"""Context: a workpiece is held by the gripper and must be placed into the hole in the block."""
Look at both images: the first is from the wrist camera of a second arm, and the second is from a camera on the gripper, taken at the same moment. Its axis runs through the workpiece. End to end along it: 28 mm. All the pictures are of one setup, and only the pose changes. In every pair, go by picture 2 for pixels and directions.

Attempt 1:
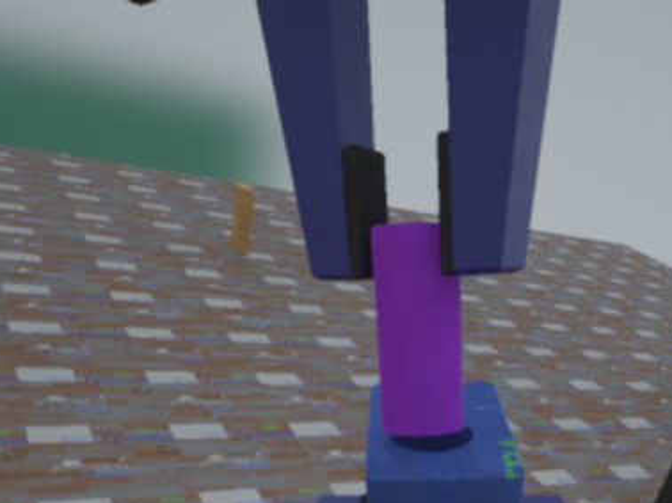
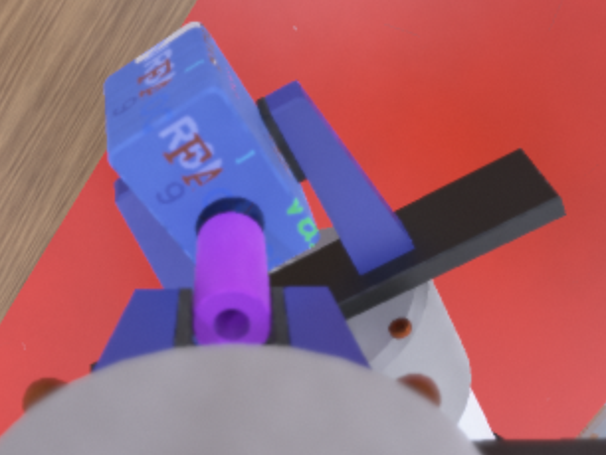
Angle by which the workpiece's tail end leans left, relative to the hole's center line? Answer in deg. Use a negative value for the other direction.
+6

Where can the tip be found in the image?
(231, 244)

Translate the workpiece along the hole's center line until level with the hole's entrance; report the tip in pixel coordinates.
(229, 237)

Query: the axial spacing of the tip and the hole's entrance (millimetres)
2.0 mm

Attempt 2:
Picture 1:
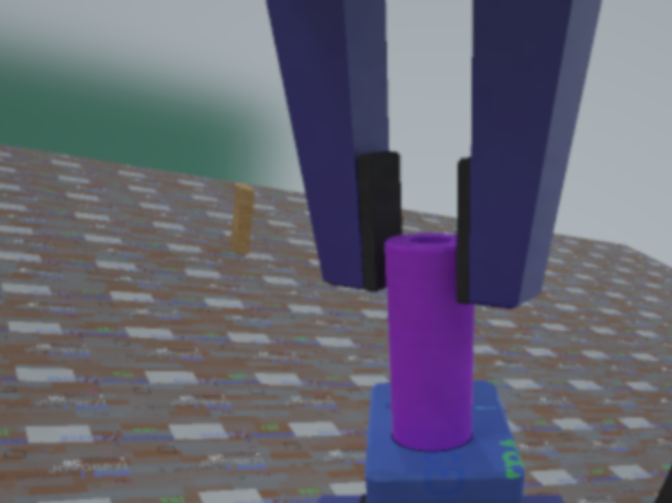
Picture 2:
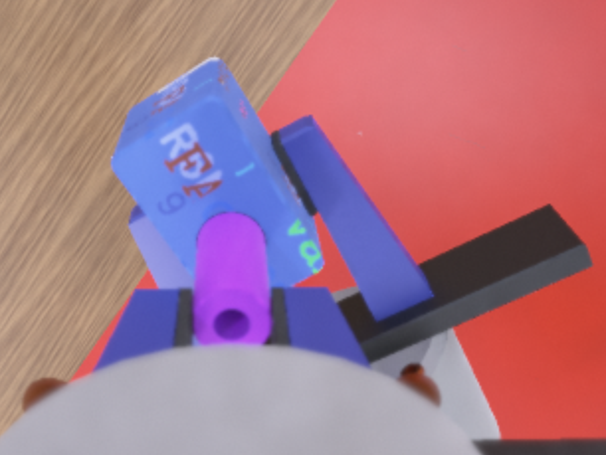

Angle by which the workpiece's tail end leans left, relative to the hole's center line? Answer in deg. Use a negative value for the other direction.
0

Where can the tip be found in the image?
(231, 244)

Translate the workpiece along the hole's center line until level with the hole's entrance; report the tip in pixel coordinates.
(231, 243)

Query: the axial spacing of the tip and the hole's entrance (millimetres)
0.2 mm

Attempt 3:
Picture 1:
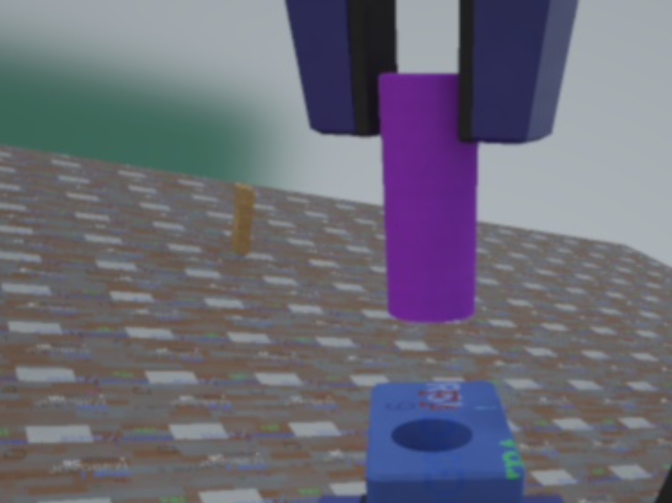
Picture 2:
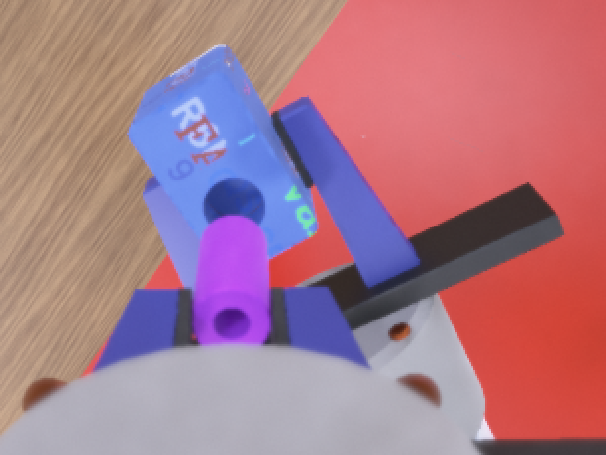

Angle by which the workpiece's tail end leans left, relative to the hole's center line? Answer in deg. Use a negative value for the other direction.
0

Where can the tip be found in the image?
(233, 246)

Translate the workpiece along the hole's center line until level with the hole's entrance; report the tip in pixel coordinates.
(234, 208)

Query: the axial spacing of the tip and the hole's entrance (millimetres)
19.1 mm

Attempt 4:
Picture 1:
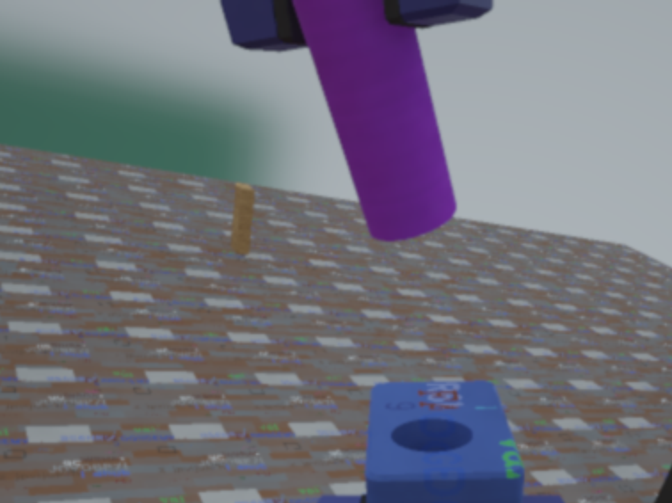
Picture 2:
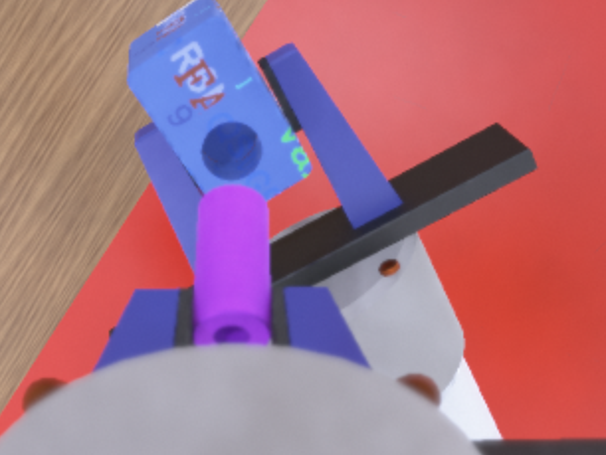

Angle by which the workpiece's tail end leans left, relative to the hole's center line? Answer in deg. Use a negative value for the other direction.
+10

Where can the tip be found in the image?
(233, 211)

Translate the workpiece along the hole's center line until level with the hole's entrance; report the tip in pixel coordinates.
(219, 152)

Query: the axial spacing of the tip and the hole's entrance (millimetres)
31.1 mm

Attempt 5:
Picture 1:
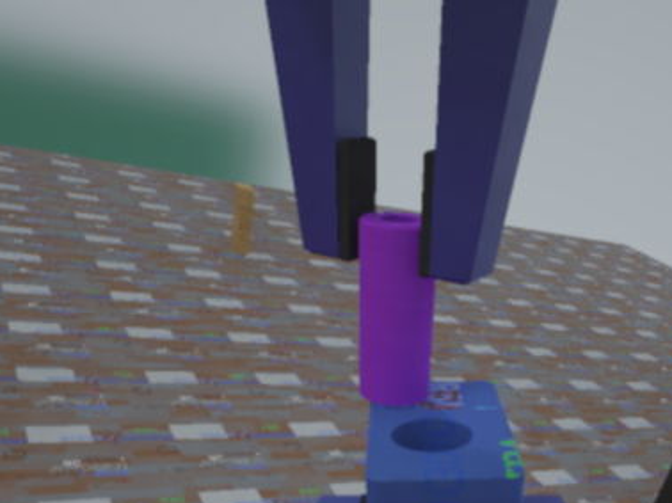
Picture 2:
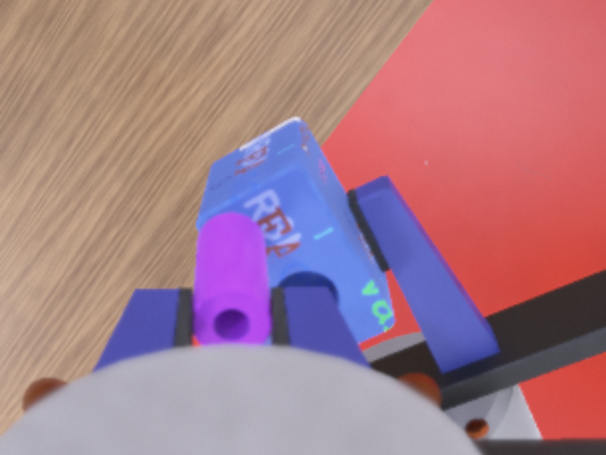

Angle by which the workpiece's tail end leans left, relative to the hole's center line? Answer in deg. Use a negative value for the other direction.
-4

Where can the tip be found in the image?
(231, 244)

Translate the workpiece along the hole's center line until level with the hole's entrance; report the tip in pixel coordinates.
(231, 242)

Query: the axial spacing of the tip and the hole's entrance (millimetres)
0.6 mm

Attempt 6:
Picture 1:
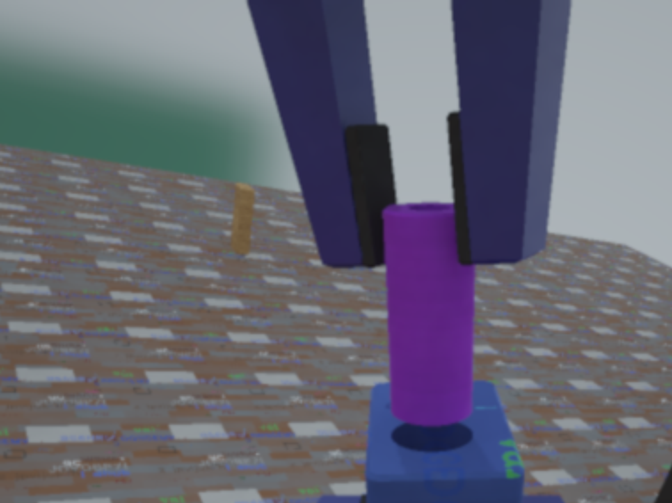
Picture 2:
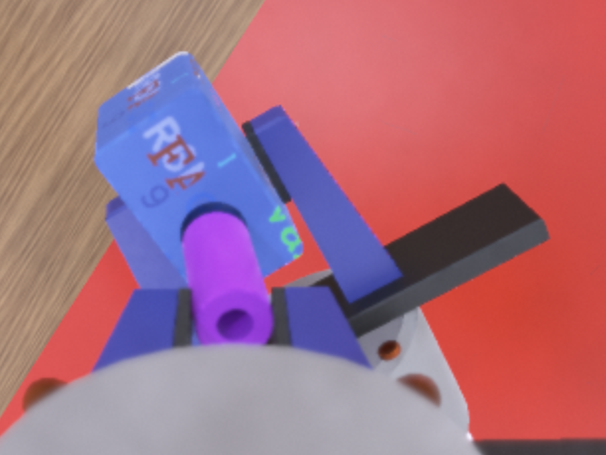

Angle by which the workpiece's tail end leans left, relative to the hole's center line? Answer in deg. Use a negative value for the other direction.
0

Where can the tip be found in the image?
(216, 243)

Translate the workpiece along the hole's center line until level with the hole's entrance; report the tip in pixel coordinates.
(214, 234)

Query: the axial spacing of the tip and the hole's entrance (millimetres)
4.2 mm
